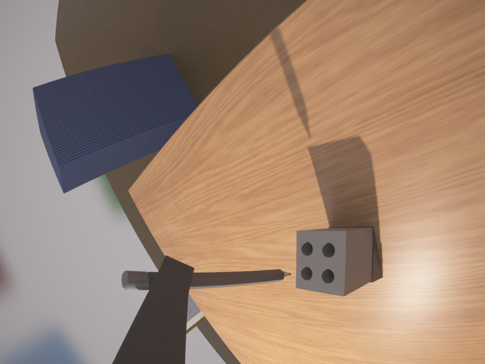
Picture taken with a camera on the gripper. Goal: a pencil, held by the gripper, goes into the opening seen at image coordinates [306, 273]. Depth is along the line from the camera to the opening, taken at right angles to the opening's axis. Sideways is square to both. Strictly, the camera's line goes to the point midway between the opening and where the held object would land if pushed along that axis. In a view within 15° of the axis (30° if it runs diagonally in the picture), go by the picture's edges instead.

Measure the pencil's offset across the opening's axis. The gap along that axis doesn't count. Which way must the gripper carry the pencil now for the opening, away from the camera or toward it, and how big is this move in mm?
Toward the camera, 7.8 mm.
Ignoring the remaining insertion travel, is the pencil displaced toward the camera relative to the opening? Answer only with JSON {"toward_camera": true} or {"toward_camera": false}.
{"toward_camera": false}
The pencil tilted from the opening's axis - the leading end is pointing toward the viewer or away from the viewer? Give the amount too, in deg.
away, 3 deg
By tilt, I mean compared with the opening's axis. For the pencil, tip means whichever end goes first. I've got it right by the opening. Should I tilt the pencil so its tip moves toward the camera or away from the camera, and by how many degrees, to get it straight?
Tip toward the camera, 3°
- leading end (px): (290,274)
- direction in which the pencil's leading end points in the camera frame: [0.74, 0.19, 0.64]
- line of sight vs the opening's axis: 37 deg
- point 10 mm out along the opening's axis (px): (298,275)
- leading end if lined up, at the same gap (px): (299,275)
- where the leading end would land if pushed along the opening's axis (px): (298,272)
